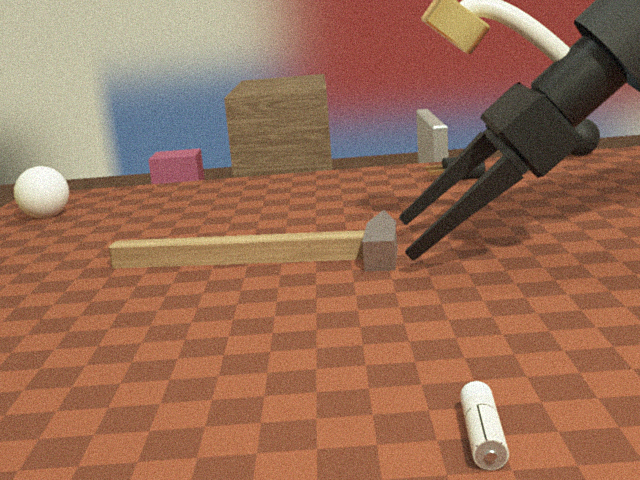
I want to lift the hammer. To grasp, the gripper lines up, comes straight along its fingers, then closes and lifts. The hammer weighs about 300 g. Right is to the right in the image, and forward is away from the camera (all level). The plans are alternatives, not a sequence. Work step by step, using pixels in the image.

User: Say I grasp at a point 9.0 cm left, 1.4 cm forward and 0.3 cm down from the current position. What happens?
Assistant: Open fingertips: (280, 263) and (290, 229)
Their height above the table: 1.1 cm
Way in: clear.
The fingers overlap it by 1.4 cm from their tips.
Width at the pads: 2.0 cm
Once gripped, the pads press on it head-on.
Weight: about 300 g
Center of mass: (361, 242)
The pads can hold that.
Answer: It's held firmly, and lifts cleanly.

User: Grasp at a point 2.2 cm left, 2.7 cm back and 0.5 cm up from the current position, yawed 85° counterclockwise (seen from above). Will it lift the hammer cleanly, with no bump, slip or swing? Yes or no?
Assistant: Open fingertips: (317, 245) and (438, 241)
Their height above the table: 1.9 cm
Way in: clear.
The fingers overlap it by 1.0 cm from their tips.
Width at the pads: 2.1 cm
Once gripped, the pads press on it head-on.
Weight: about 300 g
Center of mass: (361, 242)
The pads can hold that.
Answer: Yes
